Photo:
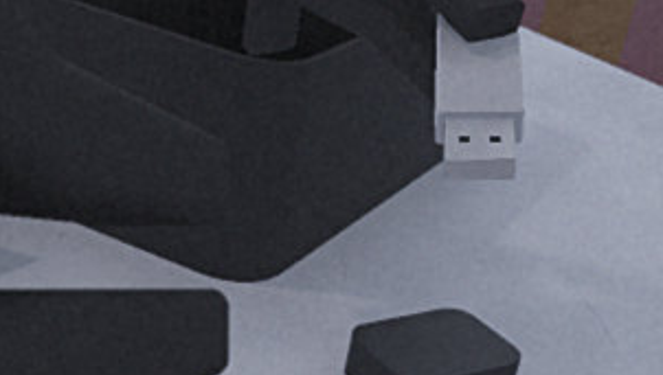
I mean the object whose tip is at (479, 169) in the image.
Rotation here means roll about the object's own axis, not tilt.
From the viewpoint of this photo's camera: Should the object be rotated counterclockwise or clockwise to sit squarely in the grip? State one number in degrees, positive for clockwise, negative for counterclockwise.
12
